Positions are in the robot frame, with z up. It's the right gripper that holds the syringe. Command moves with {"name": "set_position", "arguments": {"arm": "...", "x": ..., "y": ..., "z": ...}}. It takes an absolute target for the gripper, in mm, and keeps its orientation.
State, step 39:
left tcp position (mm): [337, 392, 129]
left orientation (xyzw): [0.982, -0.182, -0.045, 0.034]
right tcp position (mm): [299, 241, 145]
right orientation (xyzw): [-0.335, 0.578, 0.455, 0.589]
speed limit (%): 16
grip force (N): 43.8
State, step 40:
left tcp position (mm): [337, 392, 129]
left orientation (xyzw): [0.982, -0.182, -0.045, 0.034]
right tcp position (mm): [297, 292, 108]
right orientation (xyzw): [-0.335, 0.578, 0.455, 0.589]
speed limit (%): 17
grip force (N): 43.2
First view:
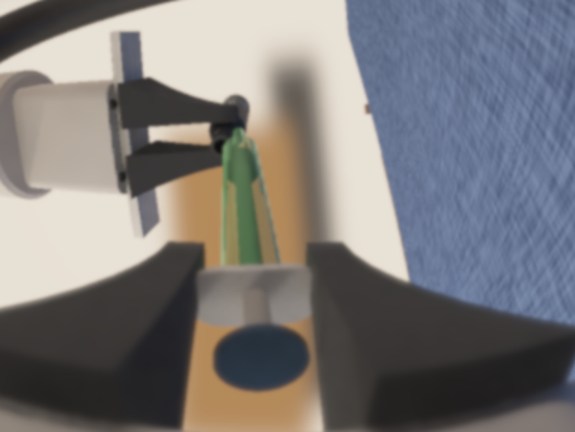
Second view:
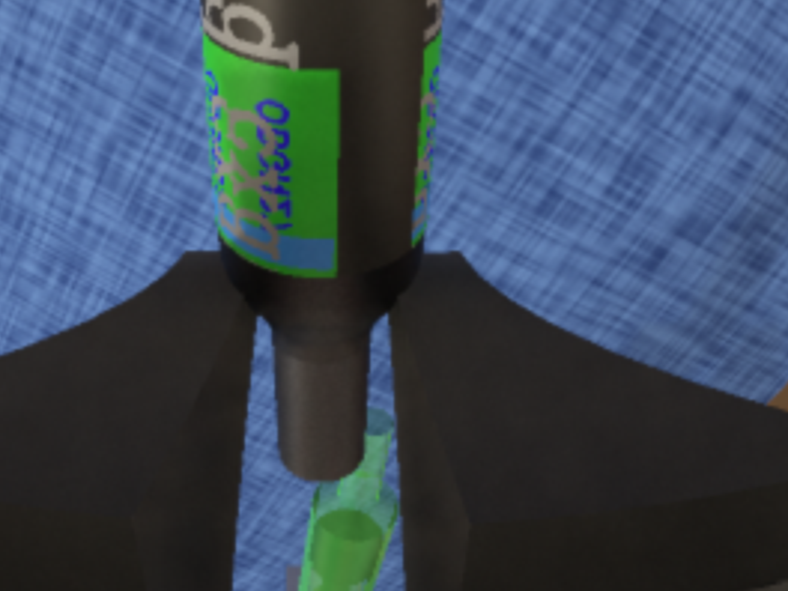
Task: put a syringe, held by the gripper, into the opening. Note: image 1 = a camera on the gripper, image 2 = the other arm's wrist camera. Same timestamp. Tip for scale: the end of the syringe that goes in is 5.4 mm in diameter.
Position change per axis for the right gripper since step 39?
[-2, 51, -37]
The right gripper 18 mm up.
{"name": "set_position", "arguments": {"arm": "right", "x": 297, "y": 292, "z": 126}}
